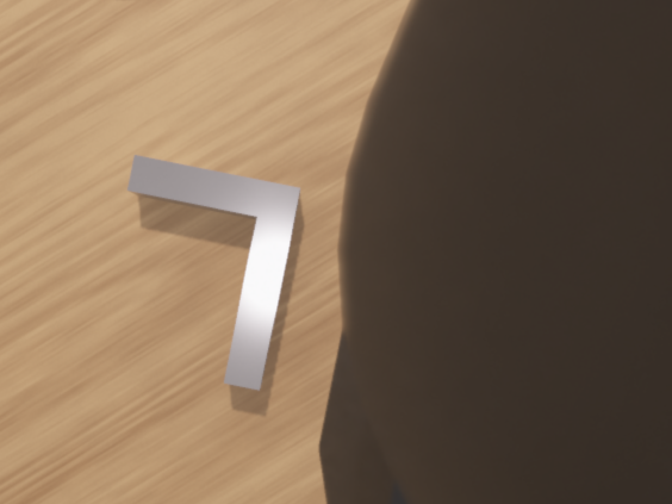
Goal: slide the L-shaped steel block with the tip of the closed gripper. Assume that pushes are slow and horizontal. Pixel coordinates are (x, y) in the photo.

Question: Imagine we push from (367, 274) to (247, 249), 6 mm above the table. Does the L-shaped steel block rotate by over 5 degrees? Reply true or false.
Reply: false
